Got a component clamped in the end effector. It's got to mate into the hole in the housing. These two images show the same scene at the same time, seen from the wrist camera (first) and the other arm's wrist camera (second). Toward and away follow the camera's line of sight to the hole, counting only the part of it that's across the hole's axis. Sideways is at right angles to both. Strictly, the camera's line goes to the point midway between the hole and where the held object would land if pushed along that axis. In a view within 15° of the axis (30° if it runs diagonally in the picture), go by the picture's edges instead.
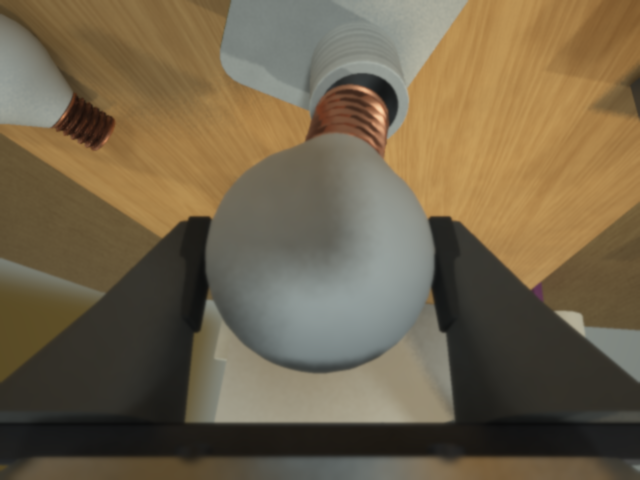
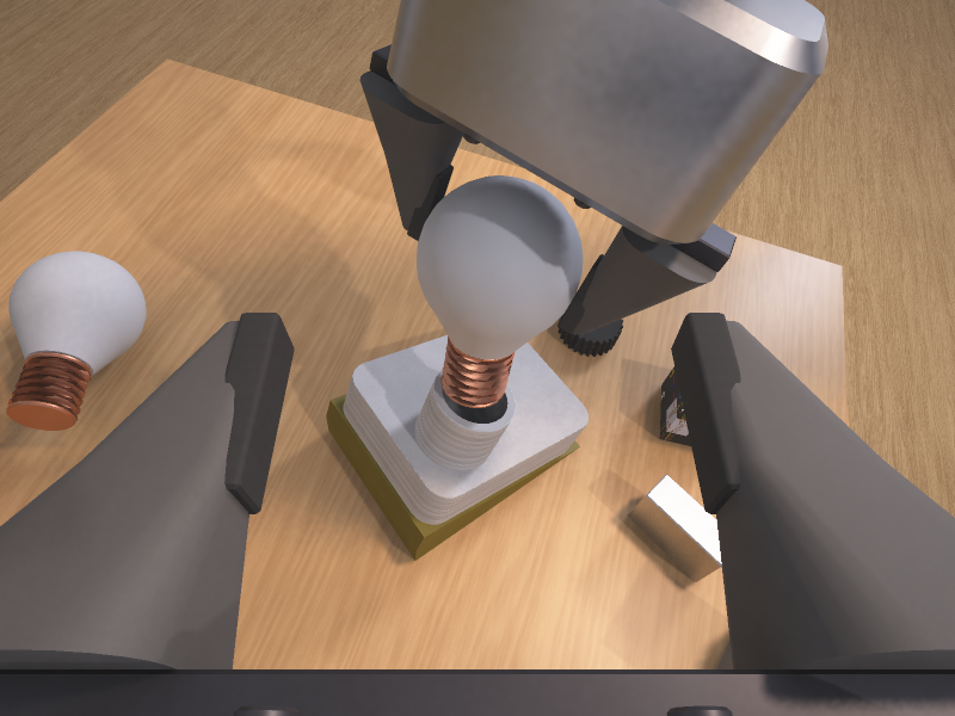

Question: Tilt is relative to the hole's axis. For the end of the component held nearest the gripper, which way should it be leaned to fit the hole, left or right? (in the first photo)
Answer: right
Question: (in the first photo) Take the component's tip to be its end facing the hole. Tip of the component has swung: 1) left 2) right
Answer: 2
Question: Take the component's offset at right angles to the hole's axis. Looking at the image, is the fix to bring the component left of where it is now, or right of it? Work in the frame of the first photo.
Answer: The fix is to bring it right.
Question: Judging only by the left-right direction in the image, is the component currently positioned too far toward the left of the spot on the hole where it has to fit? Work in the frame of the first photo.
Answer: Yes
